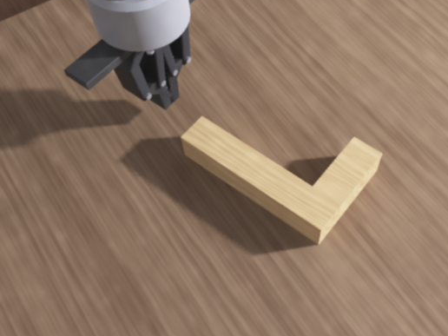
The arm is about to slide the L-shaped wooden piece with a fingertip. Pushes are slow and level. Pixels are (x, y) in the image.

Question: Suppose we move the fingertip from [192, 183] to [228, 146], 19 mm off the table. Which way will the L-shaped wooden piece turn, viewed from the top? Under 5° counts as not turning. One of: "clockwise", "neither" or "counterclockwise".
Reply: clockwise
